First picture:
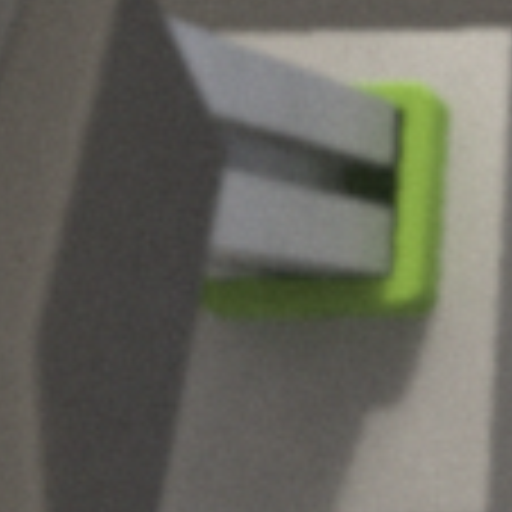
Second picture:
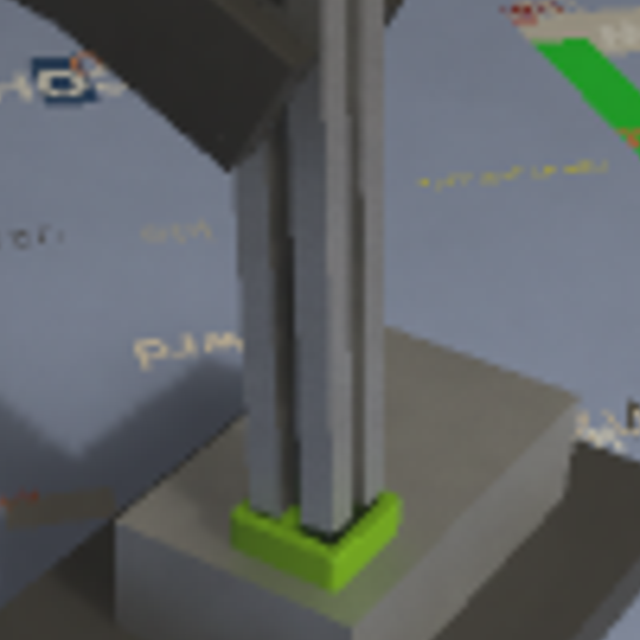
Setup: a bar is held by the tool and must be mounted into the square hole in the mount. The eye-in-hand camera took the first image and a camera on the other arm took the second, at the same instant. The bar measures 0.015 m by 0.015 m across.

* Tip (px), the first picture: (306, 189)
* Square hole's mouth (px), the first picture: (310, 193)
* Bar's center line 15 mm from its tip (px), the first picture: (240, 173)
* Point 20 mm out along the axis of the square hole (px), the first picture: (234, 143)
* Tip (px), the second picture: (317, 498)
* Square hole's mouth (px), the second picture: (316, 504)
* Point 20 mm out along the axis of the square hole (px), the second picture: (323, 396)
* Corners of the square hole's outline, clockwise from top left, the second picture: (247, 511), (301, 463), (384, 498), (332, 547)
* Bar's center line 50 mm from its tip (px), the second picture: (309, 190)
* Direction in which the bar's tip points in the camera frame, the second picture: [0.06, 0.83, 0.55]
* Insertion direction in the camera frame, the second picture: [-0.01, 0.78, 0.63]
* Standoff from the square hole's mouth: 1 mm
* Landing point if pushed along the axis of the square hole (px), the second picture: (316, 504)
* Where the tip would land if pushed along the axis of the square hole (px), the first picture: (310, 192)
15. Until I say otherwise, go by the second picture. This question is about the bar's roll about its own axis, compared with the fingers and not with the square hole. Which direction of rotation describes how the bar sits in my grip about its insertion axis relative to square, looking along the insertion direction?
Clockwise
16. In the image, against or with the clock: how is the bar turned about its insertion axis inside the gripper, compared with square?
with the clock
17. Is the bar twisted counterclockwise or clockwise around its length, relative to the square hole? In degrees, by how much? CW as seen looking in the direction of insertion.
0°
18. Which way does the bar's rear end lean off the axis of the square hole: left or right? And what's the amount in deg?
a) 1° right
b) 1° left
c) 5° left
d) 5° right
c
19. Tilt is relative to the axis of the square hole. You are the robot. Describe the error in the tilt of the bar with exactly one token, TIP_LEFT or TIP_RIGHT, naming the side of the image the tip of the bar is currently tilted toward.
TIP_RIGHT
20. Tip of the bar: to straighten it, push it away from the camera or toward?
Away
